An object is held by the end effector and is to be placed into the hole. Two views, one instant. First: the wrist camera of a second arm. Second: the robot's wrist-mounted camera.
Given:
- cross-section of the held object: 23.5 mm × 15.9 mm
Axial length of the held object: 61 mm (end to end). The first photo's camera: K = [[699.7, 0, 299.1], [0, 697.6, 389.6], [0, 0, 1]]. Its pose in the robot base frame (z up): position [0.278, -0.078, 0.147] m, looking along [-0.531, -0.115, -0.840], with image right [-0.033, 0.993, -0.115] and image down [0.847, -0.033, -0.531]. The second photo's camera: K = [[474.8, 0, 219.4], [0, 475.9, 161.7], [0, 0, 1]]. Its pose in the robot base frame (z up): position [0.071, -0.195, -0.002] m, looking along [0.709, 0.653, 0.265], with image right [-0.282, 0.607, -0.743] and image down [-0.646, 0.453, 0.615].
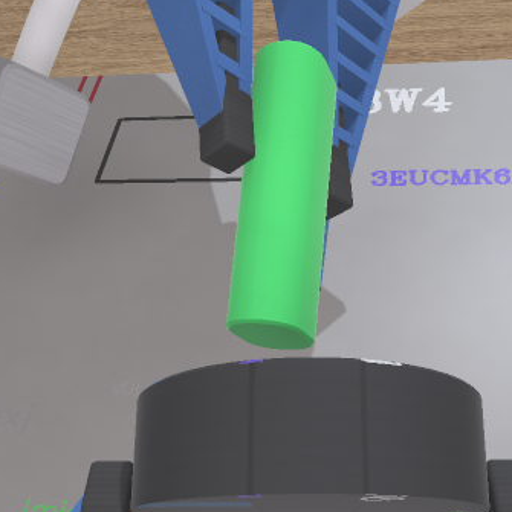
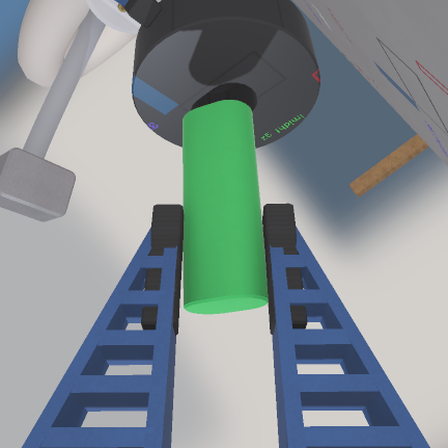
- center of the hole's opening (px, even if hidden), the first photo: (325, 401)
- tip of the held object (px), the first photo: (271, 337)
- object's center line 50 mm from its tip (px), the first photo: (292, 118)
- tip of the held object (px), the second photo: (217, 116)
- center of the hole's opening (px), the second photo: (223, 107)
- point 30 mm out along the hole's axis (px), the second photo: (228, 173)
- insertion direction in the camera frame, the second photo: [-0.05, -0.80, 0.60]
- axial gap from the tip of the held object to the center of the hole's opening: 15 mm
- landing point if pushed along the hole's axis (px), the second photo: (214, 83)
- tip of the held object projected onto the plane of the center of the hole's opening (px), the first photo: (270, 409)
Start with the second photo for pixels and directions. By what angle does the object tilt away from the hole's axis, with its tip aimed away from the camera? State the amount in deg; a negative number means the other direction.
-8
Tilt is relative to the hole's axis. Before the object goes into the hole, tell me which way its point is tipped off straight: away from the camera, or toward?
Toward
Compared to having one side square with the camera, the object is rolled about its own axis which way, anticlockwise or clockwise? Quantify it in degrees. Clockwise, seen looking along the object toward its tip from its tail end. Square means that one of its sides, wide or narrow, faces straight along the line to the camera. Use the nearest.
anticlockwise, 24°
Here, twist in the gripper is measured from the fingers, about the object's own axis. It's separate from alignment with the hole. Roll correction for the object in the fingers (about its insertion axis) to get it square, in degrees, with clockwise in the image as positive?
25°
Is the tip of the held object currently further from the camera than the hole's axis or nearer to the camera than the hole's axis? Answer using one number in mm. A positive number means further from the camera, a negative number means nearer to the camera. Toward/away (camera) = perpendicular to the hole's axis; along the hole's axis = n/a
-12
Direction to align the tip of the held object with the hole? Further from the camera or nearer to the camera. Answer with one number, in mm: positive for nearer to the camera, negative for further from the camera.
-12
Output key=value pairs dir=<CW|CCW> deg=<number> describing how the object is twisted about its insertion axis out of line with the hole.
dir=CW deg=18
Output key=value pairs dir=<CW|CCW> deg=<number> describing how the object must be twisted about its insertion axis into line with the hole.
dir=CCW deg=18
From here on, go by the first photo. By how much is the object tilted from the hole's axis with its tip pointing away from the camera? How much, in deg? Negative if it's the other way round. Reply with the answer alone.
6
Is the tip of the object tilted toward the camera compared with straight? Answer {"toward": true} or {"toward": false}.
{"toward": false}
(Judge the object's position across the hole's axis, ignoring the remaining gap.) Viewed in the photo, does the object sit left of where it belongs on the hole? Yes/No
Yes
